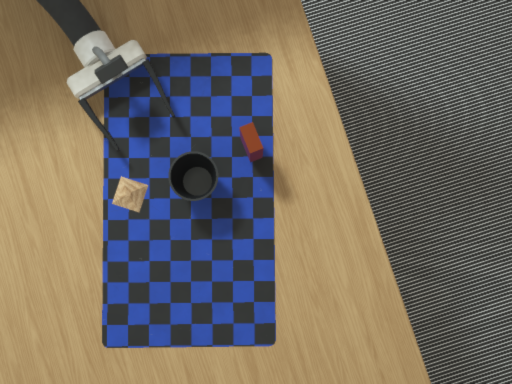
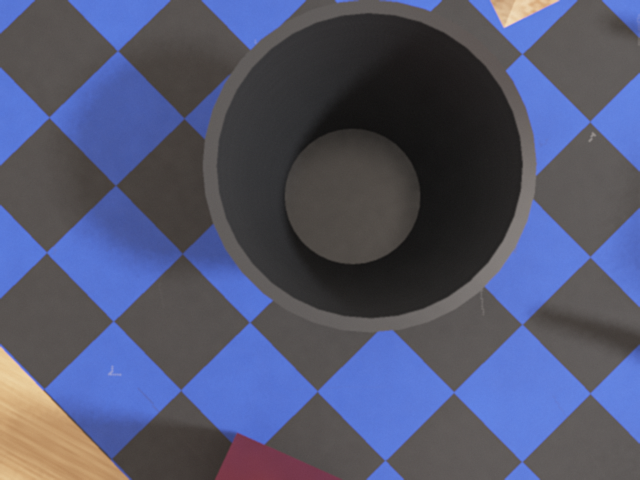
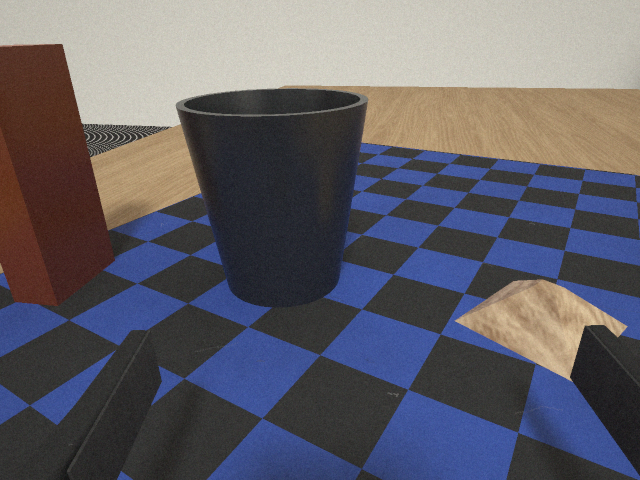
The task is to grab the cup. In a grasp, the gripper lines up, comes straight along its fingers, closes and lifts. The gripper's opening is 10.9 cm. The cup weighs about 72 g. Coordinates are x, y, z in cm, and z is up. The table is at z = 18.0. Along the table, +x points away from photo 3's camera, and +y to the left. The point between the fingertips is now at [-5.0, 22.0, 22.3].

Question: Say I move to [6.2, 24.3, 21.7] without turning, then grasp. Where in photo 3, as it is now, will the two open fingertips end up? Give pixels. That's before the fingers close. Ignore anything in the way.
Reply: [188, 215] and [409, 212]

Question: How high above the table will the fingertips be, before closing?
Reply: 3.7 cm

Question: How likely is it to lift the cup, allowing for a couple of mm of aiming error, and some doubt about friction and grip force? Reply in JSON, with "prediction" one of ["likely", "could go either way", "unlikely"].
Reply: {"prediction": "likely"}
